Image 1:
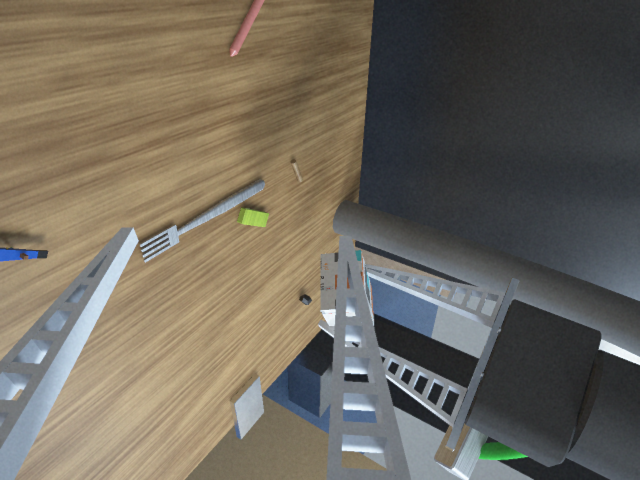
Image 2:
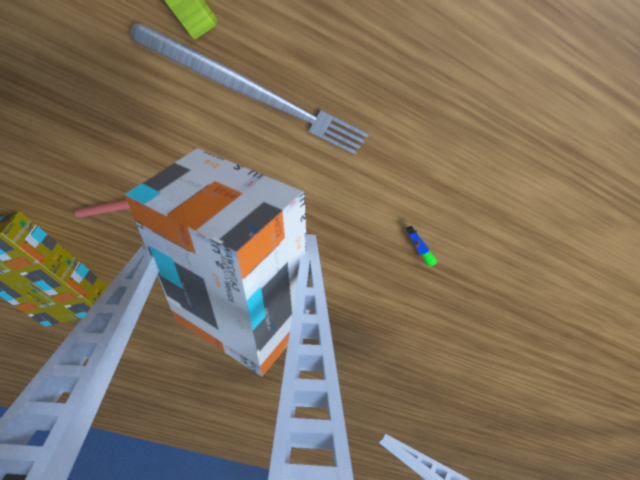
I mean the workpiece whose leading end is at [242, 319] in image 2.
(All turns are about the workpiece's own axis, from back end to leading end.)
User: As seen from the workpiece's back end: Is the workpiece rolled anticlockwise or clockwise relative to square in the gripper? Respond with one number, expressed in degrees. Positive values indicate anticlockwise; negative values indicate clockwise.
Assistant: -30

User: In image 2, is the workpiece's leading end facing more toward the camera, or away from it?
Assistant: away

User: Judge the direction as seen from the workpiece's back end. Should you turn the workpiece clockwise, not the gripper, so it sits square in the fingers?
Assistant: no

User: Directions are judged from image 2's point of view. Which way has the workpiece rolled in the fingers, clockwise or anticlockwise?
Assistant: clockwise

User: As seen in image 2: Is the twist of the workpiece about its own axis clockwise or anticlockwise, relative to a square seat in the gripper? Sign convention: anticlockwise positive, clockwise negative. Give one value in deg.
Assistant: -30
